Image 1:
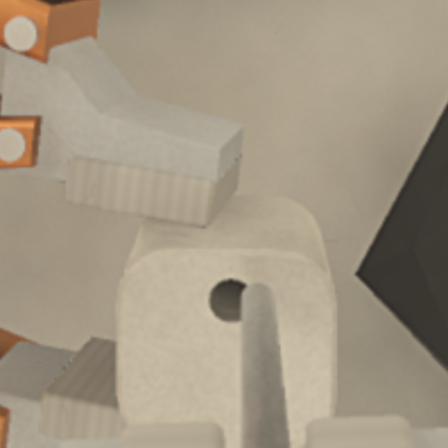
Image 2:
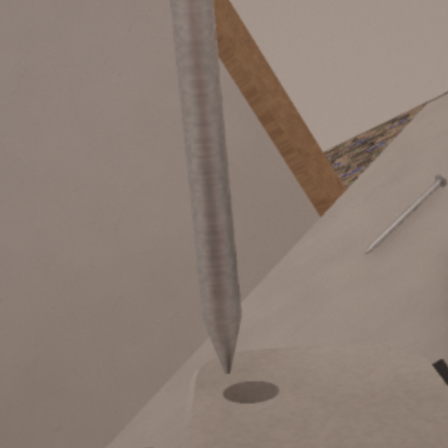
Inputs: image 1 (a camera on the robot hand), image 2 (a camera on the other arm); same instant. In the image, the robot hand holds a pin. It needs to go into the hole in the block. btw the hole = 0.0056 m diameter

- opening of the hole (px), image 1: [231, 300]
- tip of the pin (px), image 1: [257, 285]
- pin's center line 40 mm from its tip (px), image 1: [264, 416]
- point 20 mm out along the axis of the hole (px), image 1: [228, 364]
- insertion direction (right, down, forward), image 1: [0.05, -0.11, 0.99]
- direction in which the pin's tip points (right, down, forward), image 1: [0.05, -0.07, 1.00]
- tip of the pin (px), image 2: [227, 373]
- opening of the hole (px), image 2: [251, 391]
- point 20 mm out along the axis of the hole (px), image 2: [241, 191]
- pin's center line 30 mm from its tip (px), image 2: [198, 74]
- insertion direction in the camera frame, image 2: [0.03, 0.98, 0.20]
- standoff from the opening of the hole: 0.9 mm
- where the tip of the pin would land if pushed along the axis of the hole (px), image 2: [228, 381]
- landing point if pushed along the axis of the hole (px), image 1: [257, 282]

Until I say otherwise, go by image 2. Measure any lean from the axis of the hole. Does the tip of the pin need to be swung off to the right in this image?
No.

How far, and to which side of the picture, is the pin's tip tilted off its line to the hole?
2° to the right

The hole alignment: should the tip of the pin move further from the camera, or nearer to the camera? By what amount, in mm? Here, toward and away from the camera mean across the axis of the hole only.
nearer, 3.2 mm

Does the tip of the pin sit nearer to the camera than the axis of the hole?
no

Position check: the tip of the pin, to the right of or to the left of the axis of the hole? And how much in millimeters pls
left, 2.3 mm

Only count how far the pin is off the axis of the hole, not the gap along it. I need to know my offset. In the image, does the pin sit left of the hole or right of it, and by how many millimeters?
Left of it, 2.3 mm

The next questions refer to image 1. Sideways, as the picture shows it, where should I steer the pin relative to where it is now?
Further left

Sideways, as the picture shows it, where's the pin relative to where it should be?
Too far right
